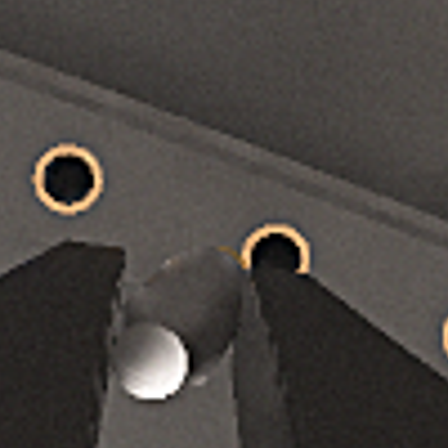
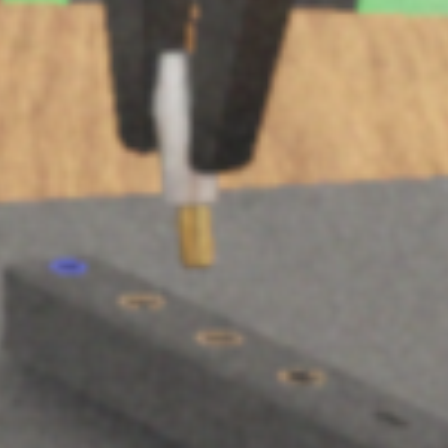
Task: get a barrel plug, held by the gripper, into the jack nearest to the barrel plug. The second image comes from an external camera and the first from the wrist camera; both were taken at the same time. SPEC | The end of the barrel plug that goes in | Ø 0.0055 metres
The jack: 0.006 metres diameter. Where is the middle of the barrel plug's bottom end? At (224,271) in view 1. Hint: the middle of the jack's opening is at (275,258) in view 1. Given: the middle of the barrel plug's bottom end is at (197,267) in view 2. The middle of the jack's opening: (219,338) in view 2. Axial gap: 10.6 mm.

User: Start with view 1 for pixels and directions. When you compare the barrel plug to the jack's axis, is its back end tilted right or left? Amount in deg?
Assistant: left, 10°

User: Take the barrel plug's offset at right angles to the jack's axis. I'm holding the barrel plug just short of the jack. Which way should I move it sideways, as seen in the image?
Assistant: Right.

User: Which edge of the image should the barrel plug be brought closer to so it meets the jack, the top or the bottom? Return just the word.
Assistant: bottom

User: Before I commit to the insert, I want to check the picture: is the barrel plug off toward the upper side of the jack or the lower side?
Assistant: It's off toward the upper side in the picture.
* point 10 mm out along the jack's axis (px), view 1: (279,279)
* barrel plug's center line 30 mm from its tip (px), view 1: (161,345)
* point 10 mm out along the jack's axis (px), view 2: (222,279)
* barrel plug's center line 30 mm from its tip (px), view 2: (181,82)
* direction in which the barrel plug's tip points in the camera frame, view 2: [0.08, 0.94, 0.33]
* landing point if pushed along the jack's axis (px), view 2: (195,330)
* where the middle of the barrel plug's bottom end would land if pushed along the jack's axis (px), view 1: (224,249)

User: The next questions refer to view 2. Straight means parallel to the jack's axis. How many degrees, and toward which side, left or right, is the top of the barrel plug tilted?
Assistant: 7 degrees, left

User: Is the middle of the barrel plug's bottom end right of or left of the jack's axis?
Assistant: left

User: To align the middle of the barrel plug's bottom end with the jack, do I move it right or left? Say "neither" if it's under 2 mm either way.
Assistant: right
